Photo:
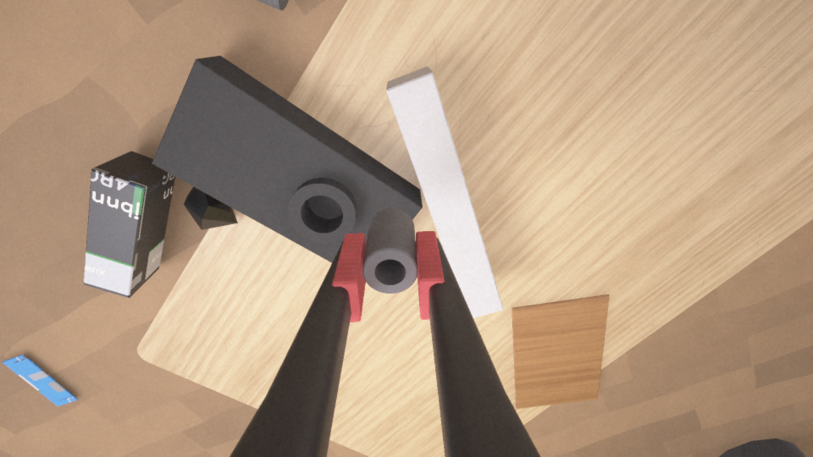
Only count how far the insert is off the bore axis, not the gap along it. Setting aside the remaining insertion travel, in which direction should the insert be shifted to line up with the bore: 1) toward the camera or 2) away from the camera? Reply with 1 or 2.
2

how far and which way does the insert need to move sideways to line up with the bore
26.9 mm left

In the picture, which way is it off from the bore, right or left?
right

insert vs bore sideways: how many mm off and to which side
26.9 mm, right
